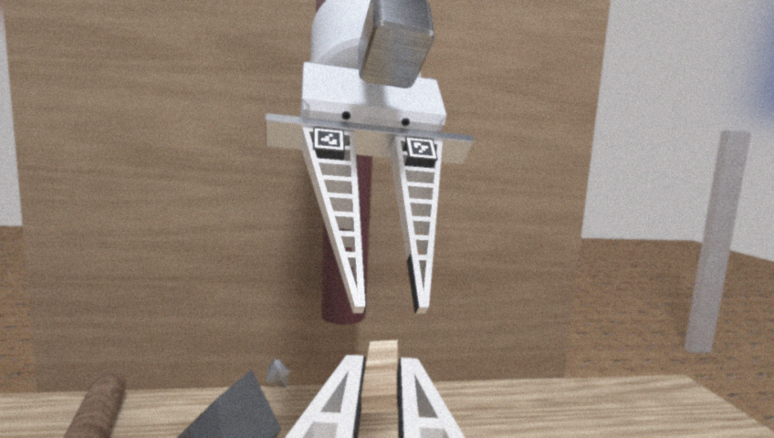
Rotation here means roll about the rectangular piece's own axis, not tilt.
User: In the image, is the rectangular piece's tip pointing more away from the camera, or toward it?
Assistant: away
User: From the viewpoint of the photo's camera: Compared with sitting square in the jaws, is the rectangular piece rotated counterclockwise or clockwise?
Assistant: counterclockwise
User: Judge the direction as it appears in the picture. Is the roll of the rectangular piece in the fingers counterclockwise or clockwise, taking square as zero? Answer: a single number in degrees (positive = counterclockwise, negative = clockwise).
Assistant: 7
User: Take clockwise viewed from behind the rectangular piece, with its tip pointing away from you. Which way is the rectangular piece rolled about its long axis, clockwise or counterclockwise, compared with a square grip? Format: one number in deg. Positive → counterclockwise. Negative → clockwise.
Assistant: 7
